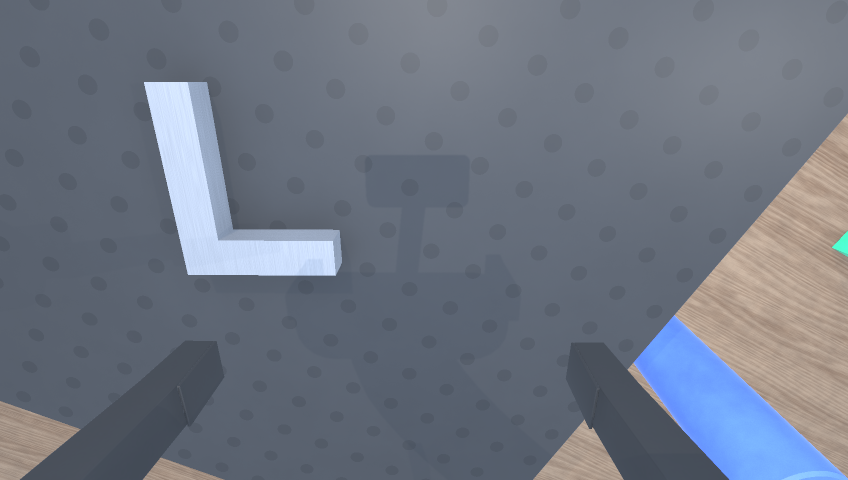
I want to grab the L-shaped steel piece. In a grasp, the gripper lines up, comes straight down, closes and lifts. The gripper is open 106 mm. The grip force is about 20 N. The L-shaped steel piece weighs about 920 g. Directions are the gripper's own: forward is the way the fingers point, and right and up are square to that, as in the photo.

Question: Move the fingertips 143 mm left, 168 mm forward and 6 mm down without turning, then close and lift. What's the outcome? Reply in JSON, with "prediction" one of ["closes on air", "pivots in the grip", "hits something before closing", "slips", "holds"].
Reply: {"prediction": "holds"}

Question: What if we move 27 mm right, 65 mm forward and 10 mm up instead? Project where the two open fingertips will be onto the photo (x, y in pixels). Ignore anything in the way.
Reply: (346, 249) and (585, 250)

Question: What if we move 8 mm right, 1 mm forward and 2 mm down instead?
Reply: (248, 363) and (591, 364)

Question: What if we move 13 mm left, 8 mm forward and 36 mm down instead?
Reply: (215, 428) and (512, 429)

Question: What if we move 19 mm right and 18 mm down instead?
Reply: (291, 406) and (622, 408)

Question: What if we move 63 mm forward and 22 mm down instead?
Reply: (292, 313) and (518, 314)

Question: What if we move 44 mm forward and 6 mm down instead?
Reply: (273, 303) and (531, 304)

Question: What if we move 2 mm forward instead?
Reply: (223, 355) and (566, 357)
